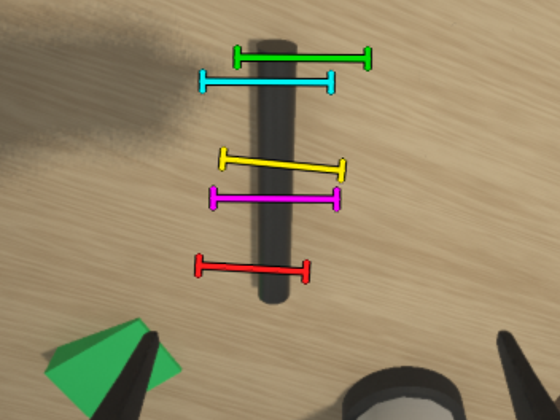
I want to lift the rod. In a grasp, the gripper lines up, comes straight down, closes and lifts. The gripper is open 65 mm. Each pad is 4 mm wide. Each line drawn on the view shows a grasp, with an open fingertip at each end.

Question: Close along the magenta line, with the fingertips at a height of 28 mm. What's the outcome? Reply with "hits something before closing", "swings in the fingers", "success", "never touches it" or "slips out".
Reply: never touches it
